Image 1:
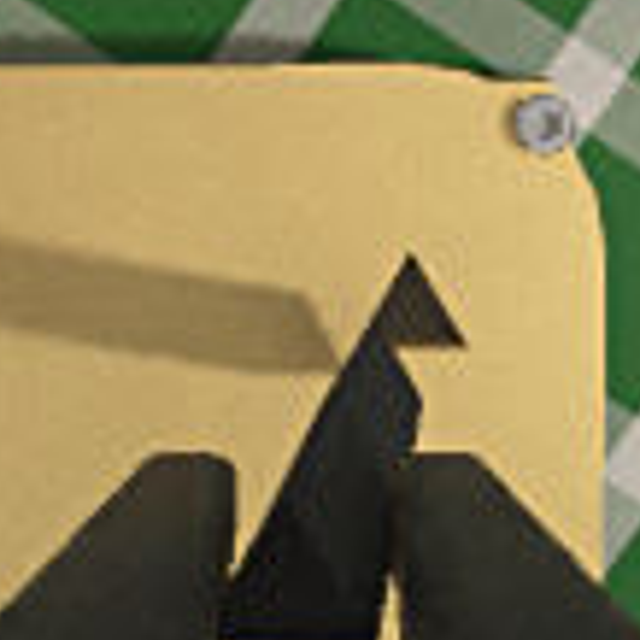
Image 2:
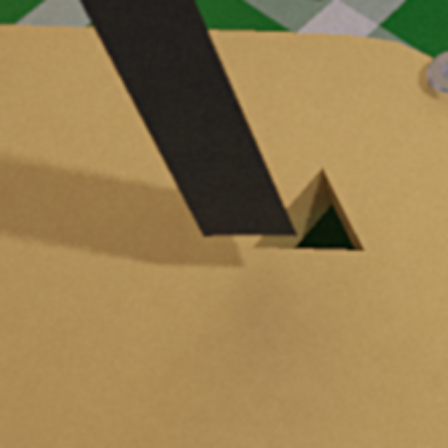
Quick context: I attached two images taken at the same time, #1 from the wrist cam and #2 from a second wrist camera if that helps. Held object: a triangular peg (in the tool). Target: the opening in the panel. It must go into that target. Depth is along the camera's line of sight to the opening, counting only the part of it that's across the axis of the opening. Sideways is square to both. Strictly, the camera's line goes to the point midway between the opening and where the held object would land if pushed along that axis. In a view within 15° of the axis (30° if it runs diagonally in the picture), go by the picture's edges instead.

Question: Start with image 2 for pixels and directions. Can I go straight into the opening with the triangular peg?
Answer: No. Swing the triangular peg's rear end 3.3 degrees right and 4.3 degrees to the near side, pivoting on its leading end. Shift the triangular peg 4.7 mm right and 1.8 mm to the far side. Then push it straight in.
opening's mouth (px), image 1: (411, 317)
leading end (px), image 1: (373, 371)
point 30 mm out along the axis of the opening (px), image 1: (430, 381)
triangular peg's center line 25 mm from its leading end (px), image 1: (355, 420)
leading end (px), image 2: (255, 212)
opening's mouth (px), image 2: (313, 221)
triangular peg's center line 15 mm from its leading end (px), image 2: (207, 109)
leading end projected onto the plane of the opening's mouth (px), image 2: (269, 252)
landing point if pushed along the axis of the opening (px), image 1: (371, 356)

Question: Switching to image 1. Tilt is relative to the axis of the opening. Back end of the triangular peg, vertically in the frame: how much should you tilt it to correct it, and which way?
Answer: 2.5°, down

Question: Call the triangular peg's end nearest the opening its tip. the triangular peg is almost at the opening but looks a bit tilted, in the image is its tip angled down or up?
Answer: its tip is angled down.
